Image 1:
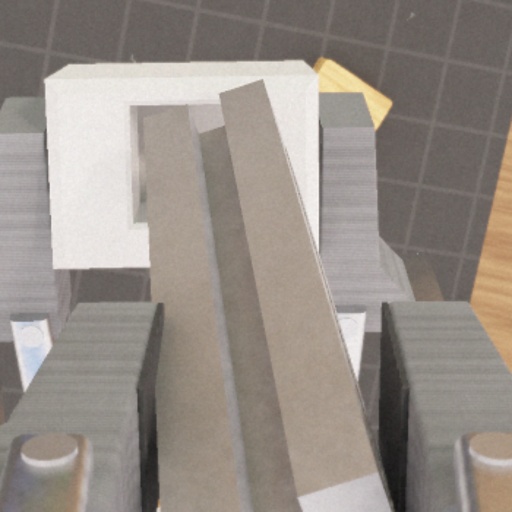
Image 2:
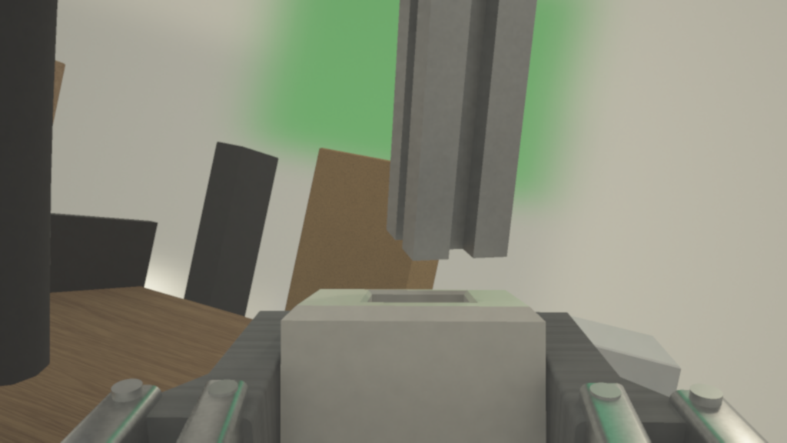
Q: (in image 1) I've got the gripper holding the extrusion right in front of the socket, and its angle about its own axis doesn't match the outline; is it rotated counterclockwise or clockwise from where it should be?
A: It's rotated 18° counterclockwise from where it should be.
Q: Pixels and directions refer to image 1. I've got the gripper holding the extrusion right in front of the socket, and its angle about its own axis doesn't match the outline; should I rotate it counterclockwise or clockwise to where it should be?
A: Rotate it 18° clockwise.
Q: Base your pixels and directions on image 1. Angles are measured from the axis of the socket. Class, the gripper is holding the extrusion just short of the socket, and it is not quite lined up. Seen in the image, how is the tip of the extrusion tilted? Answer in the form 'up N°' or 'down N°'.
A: up 17°
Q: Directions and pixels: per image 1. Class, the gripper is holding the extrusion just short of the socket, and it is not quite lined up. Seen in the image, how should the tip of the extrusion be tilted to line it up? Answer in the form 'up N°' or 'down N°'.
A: down 17°
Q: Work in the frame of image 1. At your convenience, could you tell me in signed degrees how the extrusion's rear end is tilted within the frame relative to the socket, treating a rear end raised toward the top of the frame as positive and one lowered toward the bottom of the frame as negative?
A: -17°
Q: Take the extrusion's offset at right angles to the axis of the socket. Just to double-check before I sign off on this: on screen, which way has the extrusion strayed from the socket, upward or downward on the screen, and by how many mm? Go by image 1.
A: Upward, 4 mm
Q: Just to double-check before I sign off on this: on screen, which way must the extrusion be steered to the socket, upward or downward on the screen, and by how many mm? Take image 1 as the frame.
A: Downward, 4 mm
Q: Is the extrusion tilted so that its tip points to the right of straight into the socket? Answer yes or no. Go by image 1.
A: no
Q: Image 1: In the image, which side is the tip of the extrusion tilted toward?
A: Left
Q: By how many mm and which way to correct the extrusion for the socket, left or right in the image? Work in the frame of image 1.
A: 5 mm left
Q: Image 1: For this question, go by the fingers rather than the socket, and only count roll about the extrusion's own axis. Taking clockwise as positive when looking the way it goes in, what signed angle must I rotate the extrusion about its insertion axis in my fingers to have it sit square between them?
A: 17°
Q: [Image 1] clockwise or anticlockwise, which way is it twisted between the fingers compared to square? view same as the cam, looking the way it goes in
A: anticlockwise
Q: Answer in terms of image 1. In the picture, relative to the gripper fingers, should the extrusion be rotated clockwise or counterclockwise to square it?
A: It should be rotated clockwise.
